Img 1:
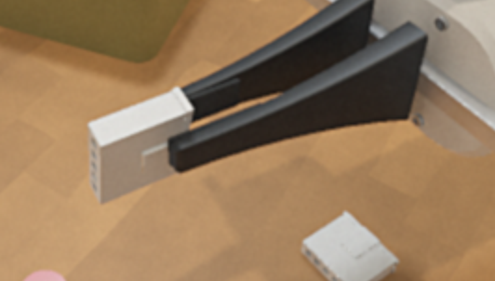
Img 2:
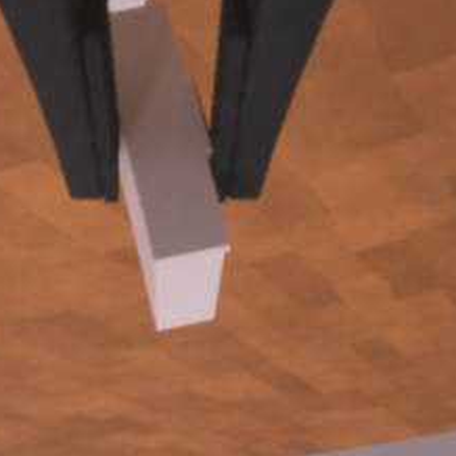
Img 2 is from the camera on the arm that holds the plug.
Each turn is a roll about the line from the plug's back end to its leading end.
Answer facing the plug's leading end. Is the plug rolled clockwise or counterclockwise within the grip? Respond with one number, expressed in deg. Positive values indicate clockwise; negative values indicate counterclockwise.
+13

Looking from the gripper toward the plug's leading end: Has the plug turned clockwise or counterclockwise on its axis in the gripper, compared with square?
Counterclockwise

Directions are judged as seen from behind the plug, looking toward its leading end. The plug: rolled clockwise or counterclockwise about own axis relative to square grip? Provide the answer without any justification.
Counterclockwise

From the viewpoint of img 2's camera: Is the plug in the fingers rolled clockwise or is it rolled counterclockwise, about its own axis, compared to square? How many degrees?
Counterclockwise, 13°
